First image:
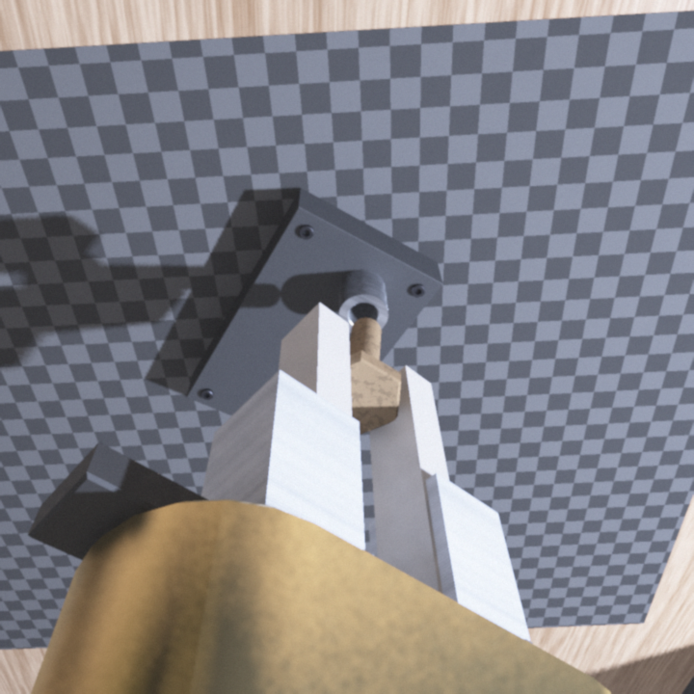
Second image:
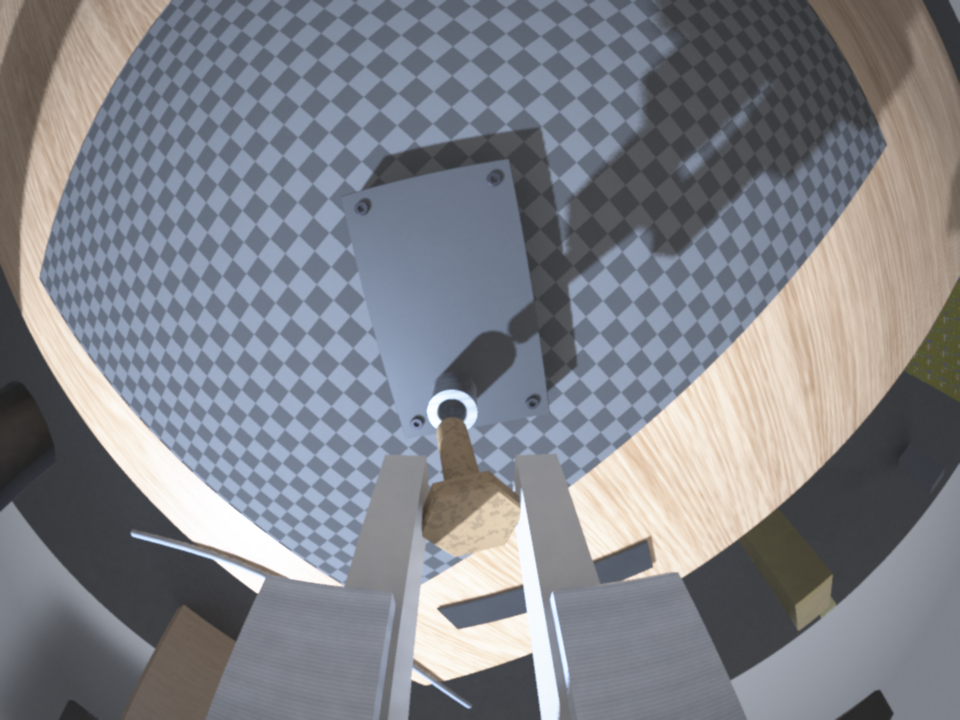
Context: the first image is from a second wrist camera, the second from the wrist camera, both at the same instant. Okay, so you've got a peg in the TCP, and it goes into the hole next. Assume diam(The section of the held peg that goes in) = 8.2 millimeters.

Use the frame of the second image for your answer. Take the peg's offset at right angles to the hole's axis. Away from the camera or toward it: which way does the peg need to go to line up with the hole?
toward
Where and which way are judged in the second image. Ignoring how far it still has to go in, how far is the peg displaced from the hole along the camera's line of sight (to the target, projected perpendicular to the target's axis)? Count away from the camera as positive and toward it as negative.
+1 mm
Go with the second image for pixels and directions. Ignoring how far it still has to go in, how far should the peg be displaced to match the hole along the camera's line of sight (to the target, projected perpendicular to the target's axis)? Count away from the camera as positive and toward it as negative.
-1 mm
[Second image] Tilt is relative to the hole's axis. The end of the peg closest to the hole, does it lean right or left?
It leans left.
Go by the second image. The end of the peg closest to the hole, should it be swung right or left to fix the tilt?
It should be swung right.
